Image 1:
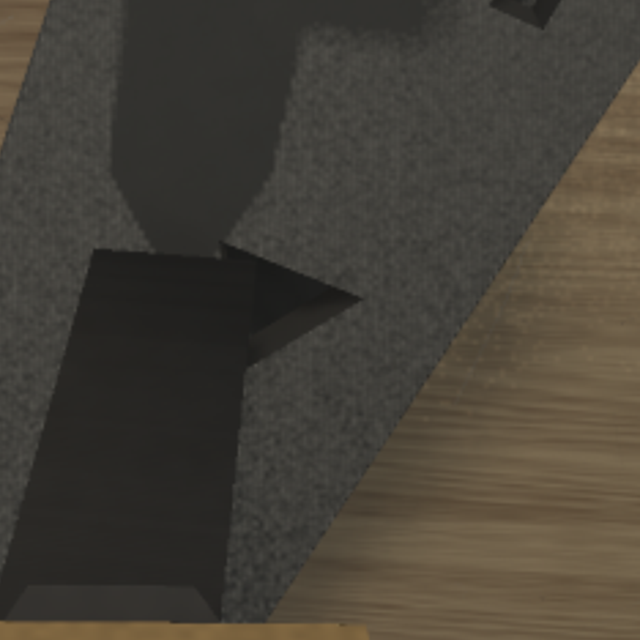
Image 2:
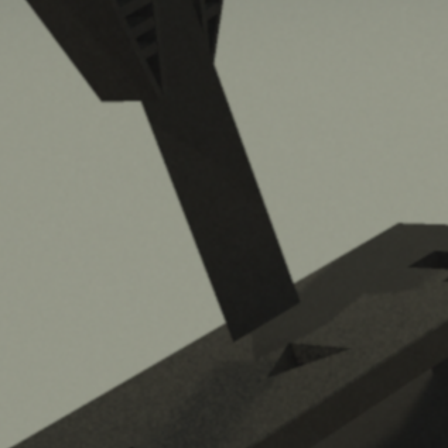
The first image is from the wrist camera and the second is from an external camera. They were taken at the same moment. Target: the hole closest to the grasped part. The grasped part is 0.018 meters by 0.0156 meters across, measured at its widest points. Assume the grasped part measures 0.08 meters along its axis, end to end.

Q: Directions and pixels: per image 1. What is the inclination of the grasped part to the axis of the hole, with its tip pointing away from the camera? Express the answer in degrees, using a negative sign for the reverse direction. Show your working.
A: Tip at (173, 293)
30 mm back along its center line: (139, 472)
If it were straight, that would be at (149, 453)
The difference has a component of 21.0 px away from the camera
At about 8.43 px/mm, that's 21.0 / 8.43 = 2.5 mm
Its tail end leans asin(2.5 / 30) = 5° that way, so its tip points toward the camera
Final answer: -5
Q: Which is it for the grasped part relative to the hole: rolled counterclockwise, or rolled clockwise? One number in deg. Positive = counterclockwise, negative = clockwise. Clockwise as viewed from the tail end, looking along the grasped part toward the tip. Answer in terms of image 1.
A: 20
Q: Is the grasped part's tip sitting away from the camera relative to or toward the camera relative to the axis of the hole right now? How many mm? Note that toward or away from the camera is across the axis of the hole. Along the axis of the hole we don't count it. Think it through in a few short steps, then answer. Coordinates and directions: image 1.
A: Image 1: tip at (173, 293), hole at (272, 306)
Image 2: tip at (253, 318), hole at (302, 356)
Let g be the gap along the axis, d the offset away from image 1's camera, and s the offset to the right in image 1
s ≈ -11.6 mm
In image 1 it looks -1.4 mm out along the axis: 0.5 g + 0.86 d + 0.07 s = -1.4
In image 2 it looks 10.2 mm out along the axis: 0.94 g - 0.29 d - 0.17 s = 10.2
Solving: g = 7.2 mm, d = -4.9 mm
Final answer: Toward, 4.9 mm
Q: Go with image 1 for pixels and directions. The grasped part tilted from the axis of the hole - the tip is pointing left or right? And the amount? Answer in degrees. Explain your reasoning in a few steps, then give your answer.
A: Tip at (173, 293)
30 mm back along its center line: (139, 472)
If it were straight, that would be at (149, 453)
The difference has a component of 8.6 px left
At about 10.62 px/mm, that's 8.6 / 10.62 = 0.8 mm
Its tail end leans asin(0.8 / 30) = 2° that way, so its tip points right
Final answer: Right, 2°
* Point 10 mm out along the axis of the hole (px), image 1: (271, 351)
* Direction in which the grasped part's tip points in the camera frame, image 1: [0.14, -0.68, 0.72]
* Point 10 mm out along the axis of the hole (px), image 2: (289, 311)
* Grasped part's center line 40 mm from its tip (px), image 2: (186, 141)
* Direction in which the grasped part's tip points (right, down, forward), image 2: [0.28, 0.84, 0.47]
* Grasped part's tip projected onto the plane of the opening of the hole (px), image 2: (262, 350)
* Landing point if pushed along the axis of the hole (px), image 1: (177, 263)
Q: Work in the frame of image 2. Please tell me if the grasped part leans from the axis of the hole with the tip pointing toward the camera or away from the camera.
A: Away
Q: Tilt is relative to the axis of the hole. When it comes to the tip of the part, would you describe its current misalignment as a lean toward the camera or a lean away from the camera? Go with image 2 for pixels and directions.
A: Away
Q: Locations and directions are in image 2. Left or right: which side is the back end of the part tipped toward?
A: Left
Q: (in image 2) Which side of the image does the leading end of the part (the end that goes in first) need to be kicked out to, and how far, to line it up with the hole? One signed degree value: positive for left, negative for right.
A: 4°
